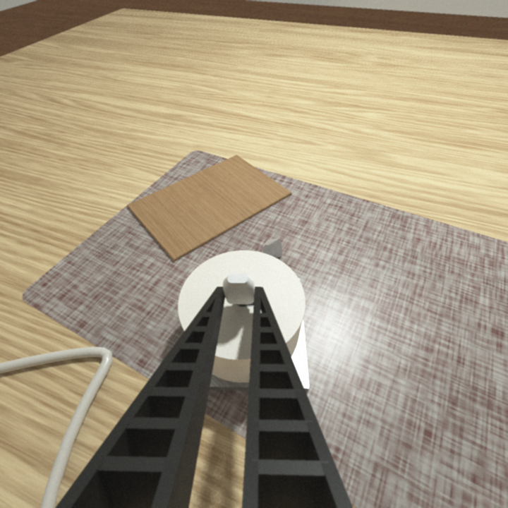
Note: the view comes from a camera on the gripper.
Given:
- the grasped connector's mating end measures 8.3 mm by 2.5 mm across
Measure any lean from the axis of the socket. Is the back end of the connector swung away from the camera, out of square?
No
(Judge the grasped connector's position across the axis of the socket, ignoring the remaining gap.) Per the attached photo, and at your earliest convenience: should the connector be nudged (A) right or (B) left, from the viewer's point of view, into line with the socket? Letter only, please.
A
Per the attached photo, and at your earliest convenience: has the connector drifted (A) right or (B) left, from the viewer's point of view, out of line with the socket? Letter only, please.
B
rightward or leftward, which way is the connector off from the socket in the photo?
leftward
